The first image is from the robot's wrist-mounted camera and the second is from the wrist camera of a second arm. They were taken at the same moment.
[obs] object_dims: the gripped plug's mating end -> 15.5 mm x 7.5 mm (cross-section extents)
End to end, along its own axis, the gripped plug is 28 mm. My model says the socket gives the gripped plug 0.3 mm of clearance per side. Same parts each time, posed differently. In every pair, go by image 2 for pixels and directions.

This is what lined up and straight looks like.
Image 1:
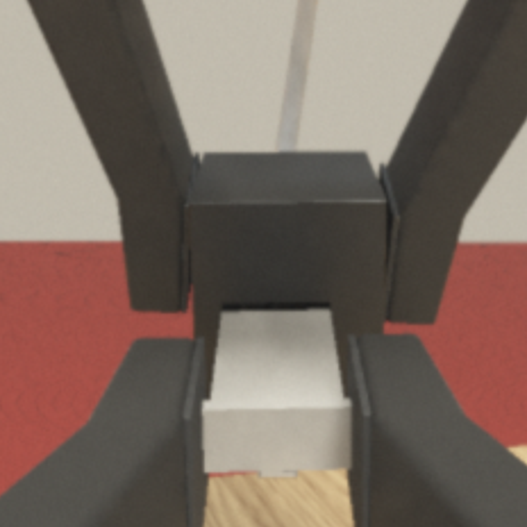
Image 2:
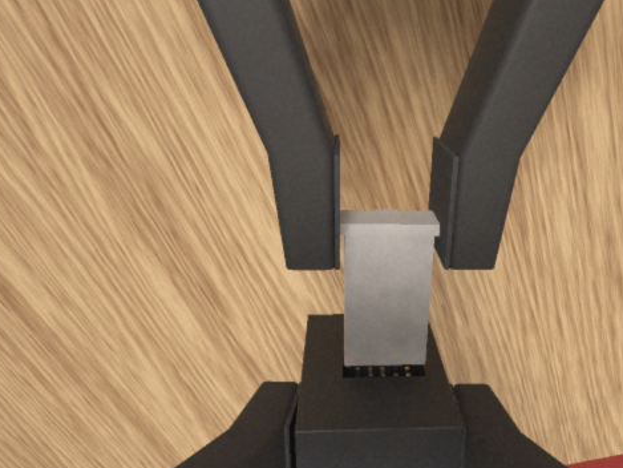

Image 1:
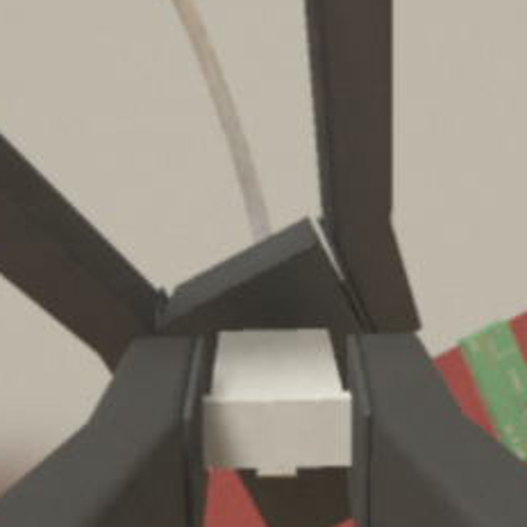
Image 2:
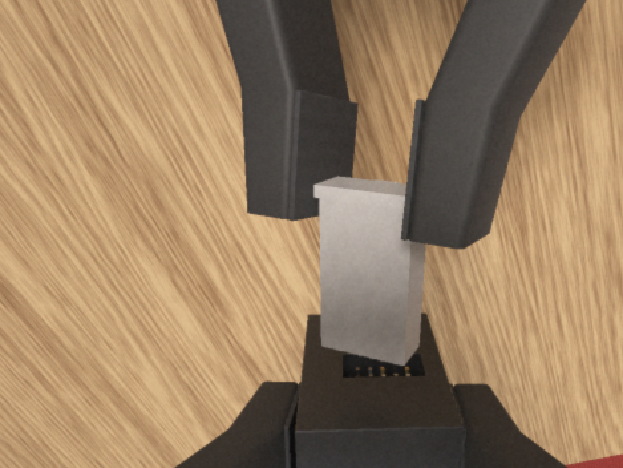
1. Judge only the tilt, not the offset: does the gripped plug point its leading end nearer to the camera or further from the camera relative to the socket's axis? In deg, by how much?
Nearer, 2°
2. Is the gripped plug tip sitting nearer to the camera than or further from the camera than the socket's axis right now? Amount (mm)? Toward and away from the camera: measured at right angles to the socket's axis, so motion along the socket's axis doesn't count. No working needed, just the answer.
Nearer, 9.5 mm
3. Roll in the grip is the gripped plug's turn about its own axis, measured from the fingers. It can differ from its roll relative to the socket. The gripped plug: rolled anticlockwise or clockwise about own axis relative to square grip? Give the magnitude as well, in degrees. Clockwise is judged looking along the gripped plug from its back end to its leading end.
0°
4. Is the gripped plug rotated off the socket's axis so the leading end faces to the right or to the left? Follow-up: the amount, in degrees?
0°
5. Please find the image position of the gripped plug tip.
(370, 347)
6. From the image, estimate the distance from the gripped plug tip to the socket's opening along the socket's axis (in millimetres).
9.8 mm

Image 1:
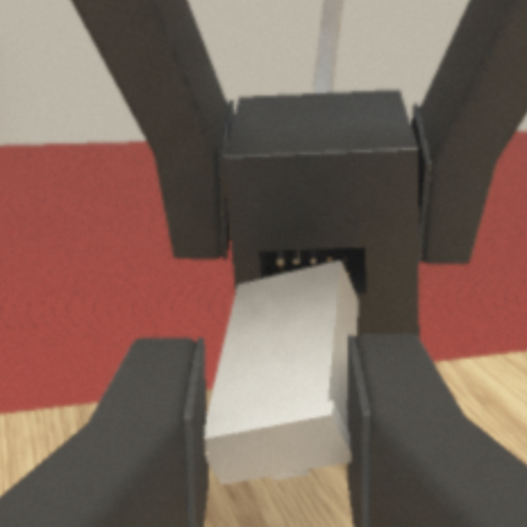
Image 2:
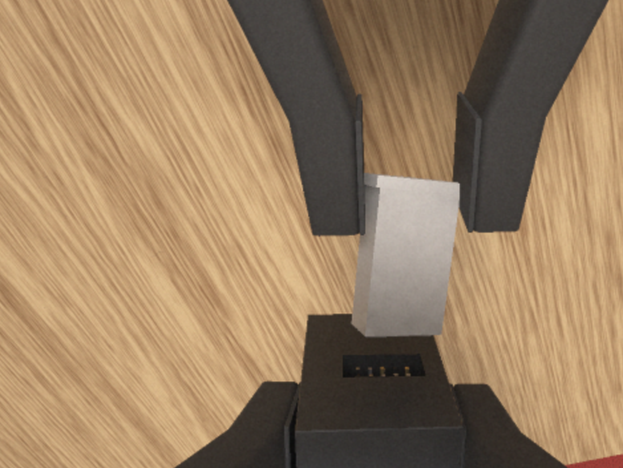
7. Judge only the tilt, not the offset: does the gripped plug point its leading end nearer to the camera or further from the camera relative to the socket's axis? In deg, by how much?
Nearer, 12°
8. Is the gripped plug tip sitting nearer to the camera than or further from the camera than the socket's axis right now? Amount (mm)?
Nearer, 1.6 mm
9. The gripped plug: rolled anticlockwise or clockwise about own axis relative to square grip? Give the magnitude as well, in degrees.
Anticlockwise, 21°
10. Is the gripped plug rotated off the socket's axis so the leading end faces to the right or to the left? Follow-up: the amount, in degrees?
Left, 4°
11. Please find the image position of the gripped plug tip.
(396, 330)
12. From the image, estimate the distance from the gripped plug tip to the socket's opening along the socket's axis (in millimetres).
9.0 mm
